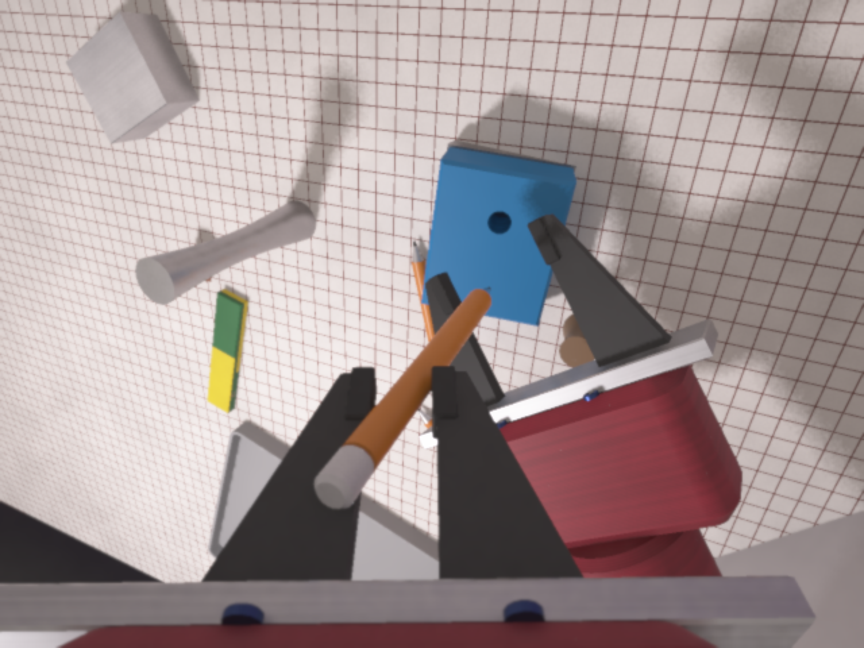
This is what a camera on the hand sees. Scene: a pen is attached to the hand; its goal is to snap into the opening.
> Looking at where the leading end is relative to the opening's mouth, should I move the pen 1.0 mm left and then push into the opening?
Not yet. Tilt the pen's tail end 11° right, pivoting on its leading end. Then make that move, and guide it straight in.
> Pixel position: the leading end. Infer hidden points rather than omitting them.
[489, 287]
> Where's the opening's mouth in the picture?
[499, 222]
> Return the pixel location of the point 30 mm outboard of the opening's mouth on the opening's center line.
[494, 247]
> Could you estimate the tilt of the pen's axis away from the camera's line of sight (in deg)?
26°
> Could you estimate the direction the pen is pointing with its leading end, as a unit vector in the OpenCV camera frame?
[0.36, -0.41, 0.84]
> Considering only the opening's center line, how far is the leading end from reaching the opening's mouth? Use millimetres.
63.5 mm
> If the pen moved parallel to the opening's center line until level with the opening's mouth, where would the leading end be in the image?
[501, 225]
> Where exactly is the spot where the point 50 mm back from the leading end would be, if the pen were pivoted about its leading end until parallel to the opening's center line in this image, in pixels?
[472, 376]
